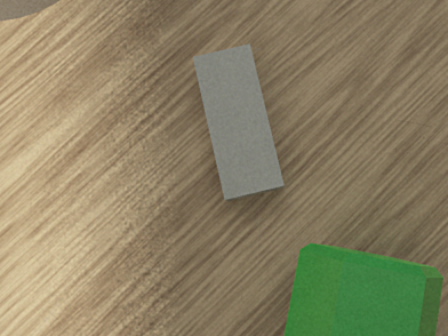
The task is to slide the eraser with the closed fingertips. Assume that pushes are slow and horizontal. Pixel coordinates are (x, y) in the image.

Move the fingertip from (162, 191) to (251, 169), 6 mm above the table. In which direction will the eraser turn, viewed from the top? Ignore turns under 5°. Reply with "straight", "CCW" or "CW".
CCW

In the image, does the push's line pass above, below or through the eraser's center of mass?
Below it

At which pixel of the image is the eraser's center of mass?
(239, 123)
